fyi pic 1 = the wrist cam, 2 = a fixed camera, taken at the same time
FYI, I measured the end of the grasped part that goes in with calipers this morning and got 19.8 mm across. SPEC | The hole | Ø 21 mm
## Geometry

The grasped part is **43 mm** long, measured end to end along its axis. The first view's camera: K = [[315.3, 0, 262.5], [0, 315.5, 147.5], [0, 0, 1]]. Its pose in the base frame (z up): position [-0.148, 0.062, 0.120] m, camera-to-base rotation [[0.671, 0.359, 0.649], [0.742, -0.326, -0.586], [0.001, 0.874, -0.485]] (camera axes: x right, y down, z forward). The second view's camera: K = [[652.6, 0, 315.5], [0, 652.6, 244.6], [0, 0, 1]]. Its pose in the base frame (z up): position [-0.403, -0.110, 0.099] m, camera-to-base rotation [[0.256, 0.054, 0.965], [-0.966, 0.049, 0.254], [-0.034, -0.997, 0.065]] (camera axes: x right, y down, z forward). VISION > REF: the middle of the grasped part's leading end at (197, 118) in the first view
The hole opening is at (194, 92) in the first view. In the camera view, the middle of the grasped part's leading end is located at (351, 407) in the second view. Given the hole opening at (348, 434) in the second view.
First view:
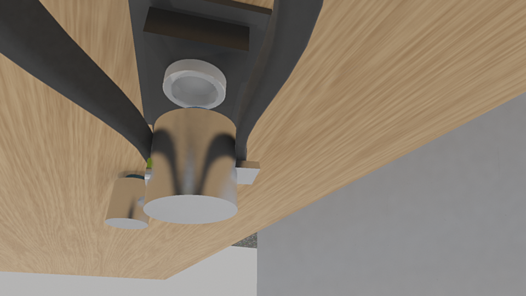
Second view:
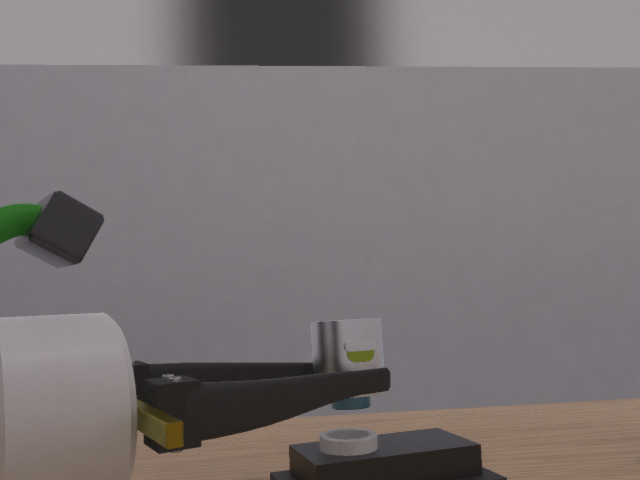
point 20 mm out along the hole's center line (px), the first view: (189, 128)
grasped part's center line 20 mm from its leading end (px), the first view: (194, 157)
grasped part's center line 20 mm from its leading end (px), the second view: (348, 366)
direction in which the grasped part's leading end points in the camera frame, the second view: [0.06, 0.99, -0.11]
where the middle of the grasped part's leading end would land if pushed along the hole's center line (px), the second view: (352, 432)
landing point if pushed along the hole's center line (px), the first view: (199, 97)
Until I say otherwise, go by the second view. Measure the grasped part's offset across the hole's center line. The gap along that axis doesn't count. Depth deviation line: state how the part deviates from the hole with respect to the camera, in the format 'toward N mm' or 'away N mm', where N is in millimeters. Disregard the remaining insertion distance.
away 4 mm
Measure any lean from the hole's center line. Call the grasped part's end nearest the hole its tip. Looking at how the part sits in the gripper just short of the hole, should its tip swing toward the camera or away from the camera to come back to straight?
Its tip should swing 2° away from the camera.
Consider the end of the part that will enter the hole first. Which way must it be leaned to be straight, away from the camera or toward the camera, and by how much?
Away from the camera, 2°
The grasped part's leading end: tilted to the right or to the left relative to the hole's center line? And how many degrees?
2 degrees right
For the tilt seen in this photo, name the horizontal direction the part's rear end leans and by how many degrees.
Left, 2°
